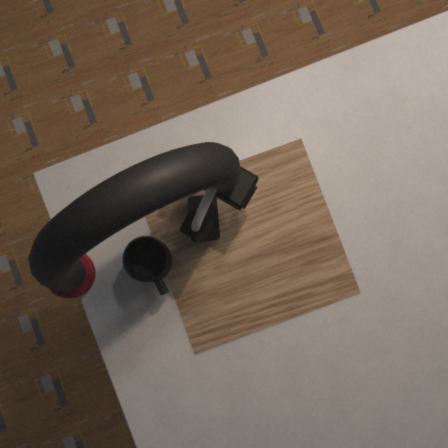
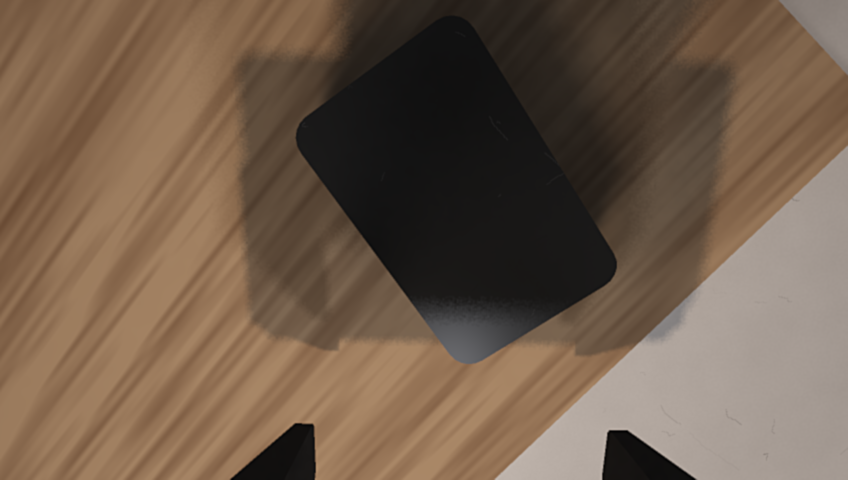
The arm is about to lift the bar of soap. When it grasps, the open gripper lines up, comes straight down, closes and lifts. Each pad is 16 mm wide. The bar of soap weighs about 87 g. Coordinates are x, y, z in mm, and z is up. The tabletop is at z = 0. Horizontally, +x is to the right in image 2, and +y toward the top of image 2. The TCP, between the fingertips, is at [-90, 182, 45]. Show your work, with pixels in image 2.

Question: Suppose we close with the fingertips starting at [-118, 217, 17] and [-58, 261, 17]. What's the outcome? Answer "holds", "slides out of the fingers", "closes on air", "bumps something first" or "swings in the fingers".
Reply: Open fingertips: [360, 287] and [576, 132]
Their height above the table: 17 mm
Way in: clear.
The fingers overlap it by 7 mm from their tips.
Width at the pads: 53 mm
Once gripped, the pads press on it head-on.
Weight: about 87 g
Center of mass: [458, 196], 4 mm horizontally from the middle of where it's gripped
The pads can hold that.
Answer: holds
